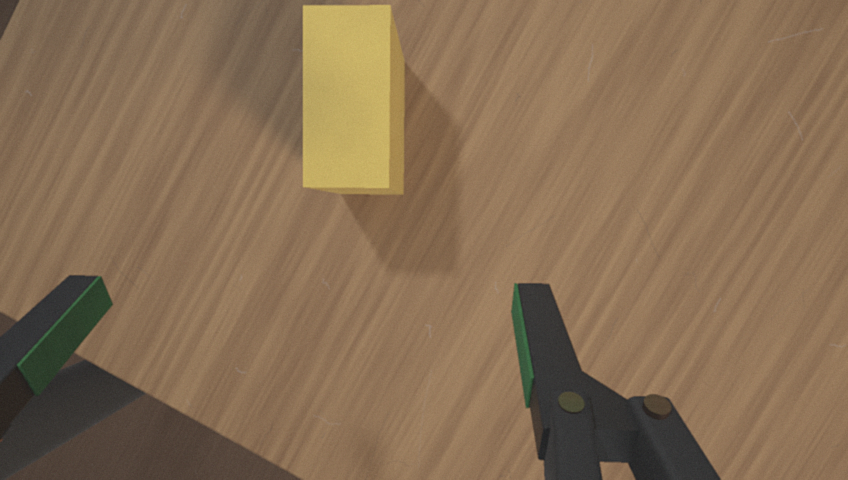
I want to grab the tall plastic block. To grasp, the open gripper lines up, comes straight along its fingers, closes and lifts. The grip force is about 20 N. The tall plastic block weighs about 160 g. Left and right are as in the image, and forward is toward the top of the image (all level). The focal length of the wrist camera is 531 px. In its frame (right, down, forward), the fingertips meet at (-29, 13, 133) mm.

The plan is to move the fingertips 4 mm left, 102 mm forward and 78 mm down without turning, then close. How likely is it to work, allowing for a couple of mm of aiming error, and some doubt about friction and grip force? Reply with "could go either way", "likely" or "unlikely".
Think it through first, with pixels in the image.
Open fingertips: (215, 2) and (476, 2)
Their height above the table: 72 mm
Way in: clear.
The fingers overlap it by 7 mm from their tips.
Width at the pads: 32 mm
Once gripped, the pads press on it head-on.
Weight: about 160 g
Center of mass: (361, 115)
The pads can hold that.
Answer: likely
